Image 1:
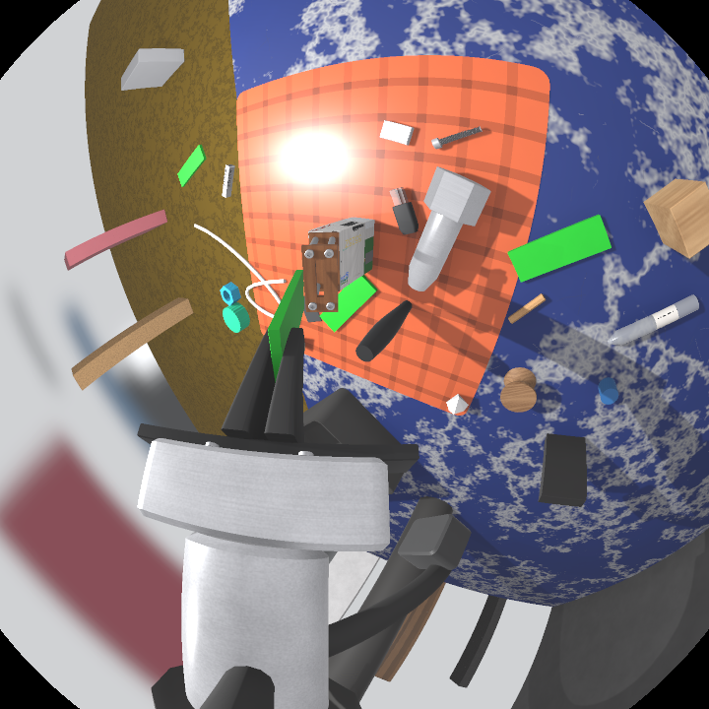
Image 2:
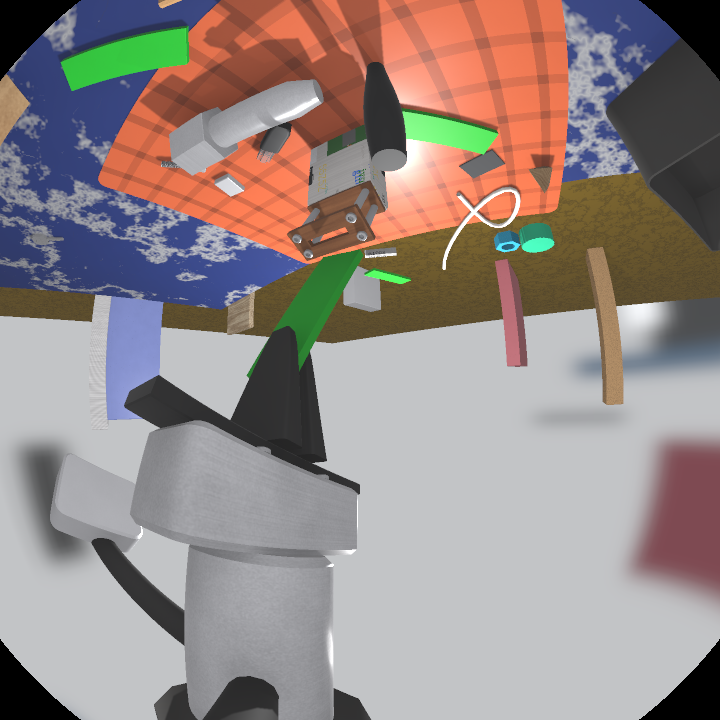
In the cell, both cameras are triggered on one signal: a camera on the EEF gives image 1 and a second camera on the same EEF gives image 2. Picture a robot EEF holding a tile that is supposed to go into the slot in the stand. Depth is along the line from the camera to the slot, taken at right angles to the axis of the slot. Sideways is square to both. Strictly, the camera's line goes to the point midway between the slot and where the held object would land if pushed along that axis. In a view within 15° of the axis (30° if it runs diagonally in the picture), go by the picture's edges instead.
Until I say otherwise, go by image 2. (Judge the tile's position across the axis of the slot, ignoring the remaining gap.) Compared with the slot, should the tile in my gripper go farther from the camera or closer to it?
It should go closer to the camera.

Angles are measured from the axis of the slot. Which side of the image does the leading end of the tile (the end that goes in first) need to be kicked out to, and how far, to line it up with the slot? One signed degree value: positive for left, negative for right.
6°

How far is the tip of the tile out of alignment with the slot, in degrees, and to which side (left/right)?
6 degrees, right

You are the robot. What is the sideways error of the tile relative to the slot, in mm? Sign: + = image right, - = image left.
+14 mm

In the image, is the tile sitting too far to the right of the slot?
Yes

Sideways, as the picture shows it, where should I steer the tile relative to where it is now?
Further left

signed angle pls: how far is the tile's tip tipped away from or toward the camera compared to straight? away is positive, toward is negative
-3°

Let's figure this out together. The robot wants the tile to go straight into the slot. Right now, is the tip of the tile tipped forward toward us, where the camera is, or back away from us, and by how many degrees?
Forward toward us, 3 degrees.
